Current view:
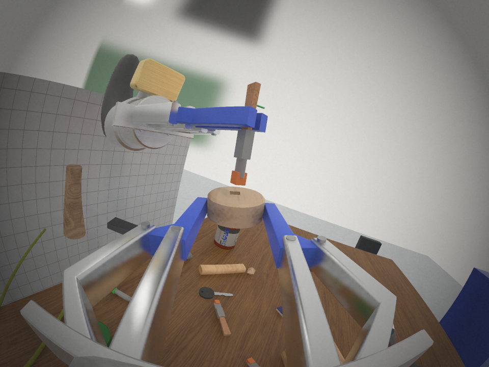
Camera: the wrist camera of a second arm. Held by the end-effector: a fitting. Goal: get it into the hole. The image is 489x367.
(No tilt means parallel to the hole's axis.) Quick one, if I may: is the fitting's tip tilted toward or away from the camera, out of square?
Toward

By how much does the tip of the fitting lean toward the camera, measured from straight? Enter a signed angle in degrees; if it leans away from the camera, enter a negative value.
7°

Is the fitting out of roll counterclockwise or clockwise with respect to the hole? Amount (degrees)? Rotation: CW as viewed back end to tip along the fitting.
Unclear from this view: probably between 2 degrees counterclockwise and 44 degrees counterclockwise. A closer look or another angle would help.

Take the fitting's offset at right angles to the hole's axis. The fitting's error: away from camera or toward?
Toward the camera.

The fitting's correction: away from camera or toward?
Away from the camera.

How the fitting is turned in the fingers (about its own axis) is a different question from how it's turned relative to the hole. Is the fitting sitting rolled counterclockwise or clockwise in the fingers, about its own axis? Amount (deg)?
Unclear from this view: probably between 28 degrees clockwise and 13 degrees counterclockwise. A closer look or another angle would help.

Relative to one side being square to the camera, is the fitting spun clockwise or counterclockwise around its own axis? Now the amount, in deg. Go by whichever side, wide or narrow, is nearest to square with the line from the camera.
Can't tell exactly from this view: somewhere between 25 degrees counterclockwise and 67 degrees counterclockwise. I'd look again from closer, or from another side.

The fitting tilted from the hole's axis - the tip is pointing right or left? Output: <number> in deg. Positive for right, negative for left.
-4

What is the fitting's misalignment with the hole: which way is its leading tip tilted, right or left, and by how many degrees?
Left, 4 degrees

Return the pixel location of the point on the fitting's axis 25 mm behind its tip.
(244, 144)

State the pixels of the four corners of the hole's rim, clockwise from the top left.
(229, 191), (239, 191), (240, 195), (229, 194)

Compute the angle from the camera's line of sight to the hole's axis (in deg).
72

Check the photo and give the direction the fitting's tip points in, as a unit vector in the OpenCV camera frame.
[-0.16, 0.98, 0.14]

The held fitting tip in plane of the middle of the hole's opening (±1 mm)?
no

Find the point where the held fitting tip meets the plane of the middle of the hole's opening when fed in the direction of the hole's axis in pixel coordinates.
(236, 199)

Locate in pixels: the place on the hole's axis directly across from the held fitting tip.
(236, 179)
